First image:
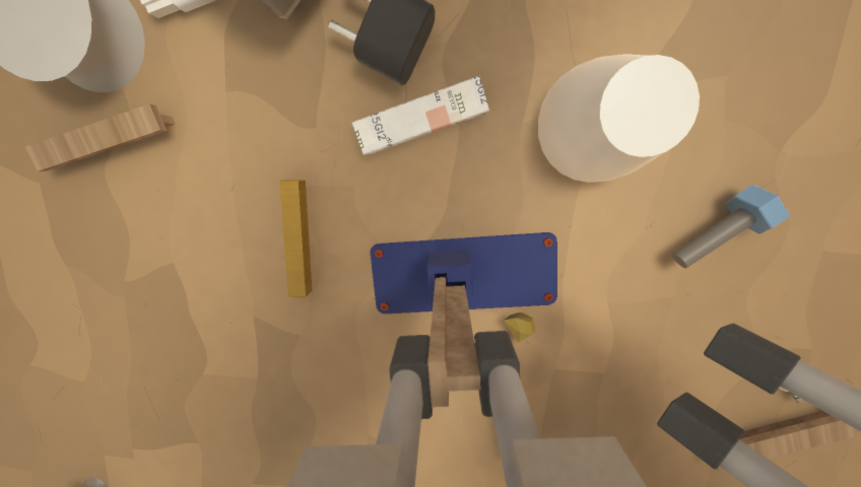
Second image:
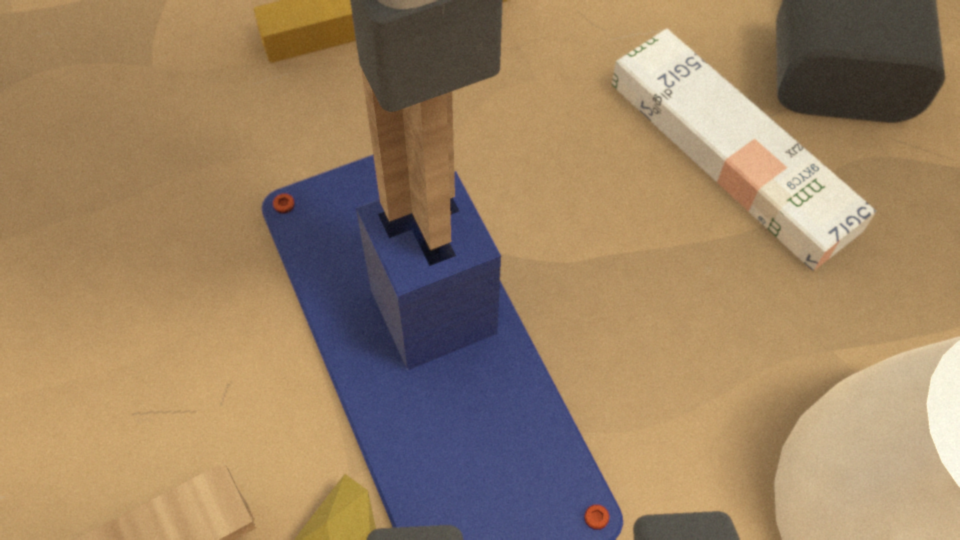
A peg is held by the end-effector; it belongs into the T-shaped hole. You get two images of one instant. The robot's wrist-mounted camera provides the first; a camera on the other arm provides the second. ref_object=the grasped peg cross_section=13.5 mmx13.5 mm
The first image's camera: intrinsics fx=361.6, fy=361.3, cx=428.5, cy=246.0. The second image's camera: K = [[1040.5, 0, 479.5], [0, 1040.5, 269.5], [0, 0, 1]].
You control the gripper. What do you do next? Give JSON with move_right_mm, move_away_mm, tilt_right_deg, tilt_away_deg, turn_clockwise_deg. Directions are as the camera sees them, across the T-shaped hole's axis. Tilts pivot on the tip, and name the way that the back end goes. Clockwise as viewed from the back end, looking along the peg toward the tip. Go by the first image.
{"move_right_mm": 0.0, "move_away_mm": 0.0, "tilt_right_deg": 0, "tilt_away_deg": 0, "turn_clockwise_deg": 0}
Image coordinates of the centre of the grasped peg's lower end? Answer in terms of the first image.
(450, 290)
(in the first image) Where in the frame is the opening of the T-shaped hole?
(450, 287)
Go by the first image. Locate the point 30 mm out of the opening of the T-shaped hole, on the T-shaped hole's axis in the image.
(451, 311)
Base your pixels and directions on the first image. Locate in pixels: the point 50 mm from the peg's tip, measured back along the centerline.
(452, 339)
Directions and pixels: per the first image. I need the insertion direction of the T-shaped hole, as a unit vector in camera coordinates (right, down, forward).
[0.04, -0.21, 0.98]
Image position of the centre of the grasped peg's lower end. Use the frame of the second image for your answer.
(426, 217)
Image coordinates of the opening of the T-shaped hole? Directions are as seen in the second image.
(427, 230)
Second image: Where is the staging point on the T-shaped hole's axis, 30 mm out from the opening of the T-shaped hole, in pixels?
(420, 138)
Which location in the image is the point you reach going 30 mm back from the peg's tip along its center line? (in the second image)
(419, 121)
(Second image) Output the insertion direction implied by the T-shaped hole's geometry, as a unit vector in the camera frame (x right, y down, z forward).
[-0.01, 0.48, 0.88]
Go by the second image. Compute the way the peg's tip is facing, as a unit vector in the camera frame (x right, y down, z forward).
[-0.01, 0.48, 0.88]
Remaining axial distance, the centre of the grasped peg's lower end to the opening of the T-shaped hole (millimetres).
4.8 mm
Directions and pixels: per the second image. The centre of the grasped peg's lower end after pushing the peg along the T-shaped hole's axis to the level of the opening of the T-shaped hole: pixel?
(427, 230)
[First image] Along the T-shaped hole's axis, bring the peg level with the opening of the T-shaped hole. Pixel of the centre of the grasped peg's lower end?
(450, 287)
